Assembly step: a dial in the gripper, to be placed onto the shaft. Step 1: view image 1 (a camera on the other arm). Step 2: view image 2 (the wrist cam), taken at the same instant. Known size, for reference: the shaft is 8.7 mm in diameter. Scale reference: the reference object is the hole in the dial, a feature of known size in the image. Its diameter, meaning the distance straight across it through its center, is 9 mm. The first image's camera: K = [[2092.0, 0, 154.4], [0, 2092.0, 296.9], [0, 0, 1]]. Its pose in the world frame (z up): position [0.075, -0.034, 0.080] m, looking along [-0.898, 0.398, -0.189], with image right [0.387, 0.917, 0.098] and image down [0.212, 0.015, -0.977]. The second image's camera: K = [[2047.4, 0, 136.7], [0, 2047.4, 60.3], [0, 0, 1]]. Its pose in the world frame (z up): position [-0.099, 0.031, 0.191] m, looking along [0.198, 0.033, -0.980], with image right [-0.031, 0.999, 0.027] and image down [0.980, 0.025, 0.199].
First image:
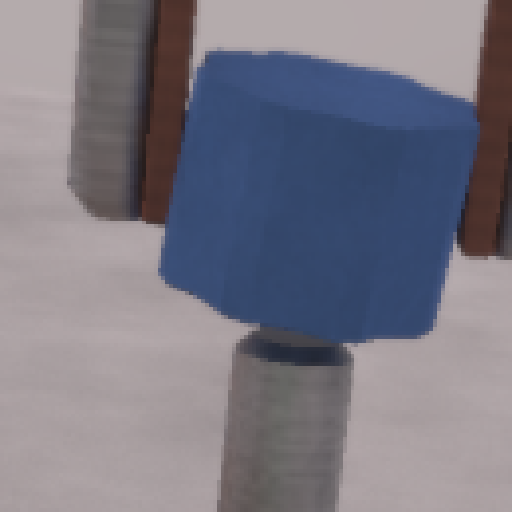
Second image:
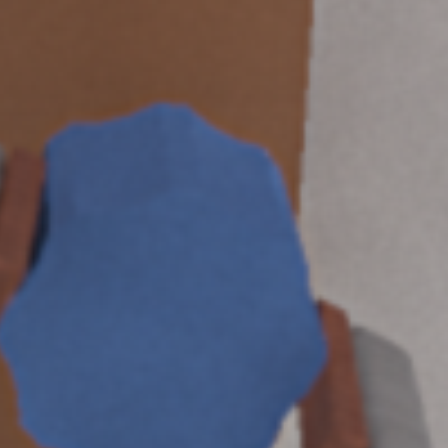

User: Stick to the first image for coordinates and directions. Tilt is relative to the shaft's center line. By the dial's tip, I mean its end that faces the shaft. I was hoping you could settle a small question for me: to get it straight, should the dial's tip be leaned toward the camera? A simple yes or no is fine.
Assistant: Yes

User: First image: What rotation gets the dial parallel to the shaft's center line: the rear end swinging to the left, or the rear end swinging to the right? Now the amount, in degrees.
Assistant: 5° left

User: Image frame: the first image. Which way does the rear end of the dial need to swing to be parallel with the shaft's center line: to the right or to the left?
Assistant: Left

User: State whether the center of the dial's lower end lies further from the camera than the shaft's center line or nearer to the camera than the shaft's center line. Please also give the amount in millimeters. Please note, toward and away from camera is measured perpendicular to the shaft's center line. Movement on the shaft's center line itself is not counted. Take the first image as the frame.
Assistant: 3.8 mm further
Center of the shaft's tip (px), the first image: (296, 336)
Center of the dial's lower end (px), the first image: (296, 292)
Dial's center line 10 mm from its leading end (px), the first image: (324, 162)
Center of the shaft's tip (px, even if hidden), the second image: (125, 277)
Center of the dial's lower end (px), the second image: (148, 241)
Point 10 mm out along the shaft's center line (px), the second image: (128, 322)
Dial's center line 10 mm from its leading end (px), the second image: (157, 305)
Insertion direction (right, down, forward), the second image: [-0.03, -0.20, 0.98]
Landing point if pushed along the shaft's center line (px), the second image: (147, 231)
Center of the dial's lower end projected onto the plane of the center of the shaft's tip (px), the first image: (293, 326)
